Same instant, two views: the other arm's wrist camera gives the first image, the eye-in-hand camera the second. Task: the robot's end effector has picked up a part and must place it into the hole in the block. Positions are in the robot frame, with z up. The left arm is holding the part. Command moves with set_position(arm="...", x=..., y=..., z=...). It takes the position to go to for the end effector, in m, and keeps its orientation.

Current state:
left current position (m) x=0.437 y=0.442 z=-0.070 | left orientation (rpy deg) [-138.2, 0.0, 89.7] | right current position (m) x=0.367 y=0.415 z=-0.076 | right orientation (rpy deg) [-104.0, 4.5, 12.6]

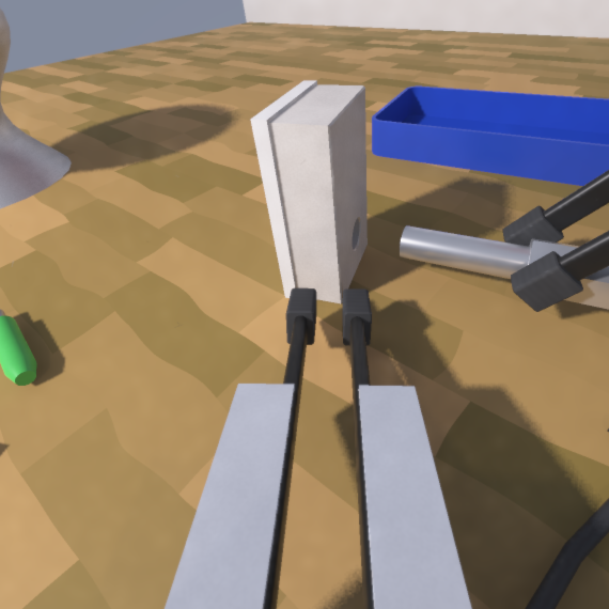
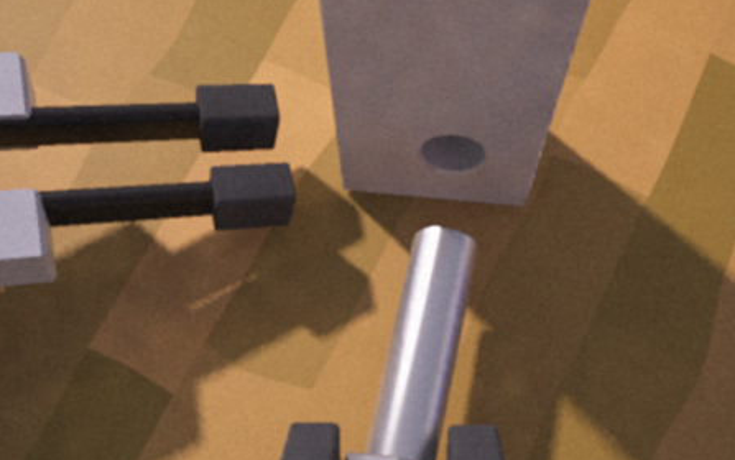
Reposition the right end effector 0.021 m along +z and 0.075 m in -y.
set_position(arm="right", x=0.367, y=0.340, z=-0.055)
